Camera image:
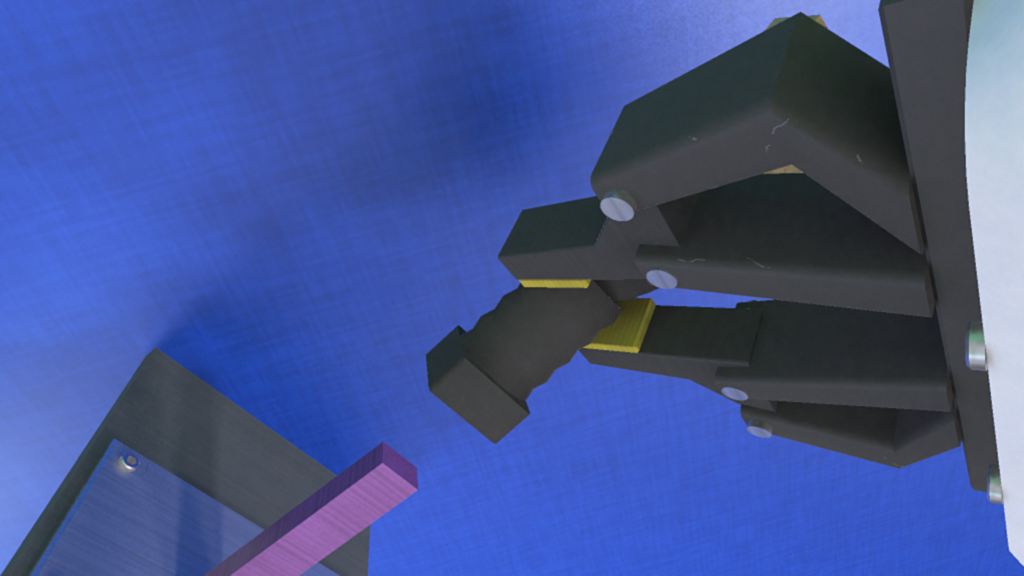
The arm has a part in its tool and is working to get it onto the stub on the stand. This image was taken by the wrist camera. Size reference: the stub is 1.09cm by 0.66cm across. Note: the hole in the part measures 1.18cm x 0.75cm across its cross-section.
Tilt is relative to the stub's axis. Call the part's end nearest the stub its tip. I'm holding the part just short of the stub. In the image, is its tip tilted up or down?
Down
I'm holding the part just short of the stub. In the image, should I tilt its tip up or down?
Up
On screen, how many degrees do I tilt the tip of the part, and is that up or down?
5.0°, up
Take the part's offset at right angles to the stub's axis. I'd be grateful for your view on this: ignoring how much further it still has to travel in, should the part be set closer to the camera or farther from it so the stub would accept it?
farther
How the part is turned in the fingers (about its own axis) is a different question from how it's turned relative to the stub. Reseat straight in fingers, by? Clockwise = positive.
-14.2°
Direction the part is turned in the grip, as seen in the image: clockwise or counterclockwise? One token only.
clockwise
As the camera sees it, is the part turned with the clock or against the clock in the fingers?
with
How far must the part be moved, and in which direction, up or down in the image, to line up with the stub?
4 mm down
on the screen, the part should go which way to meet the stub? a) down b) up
a
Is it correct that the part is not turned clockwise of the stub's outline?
No
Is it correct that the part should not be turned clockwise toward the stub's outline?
Yes
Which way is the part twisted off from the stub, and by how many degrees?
Clockwise, 4.1°
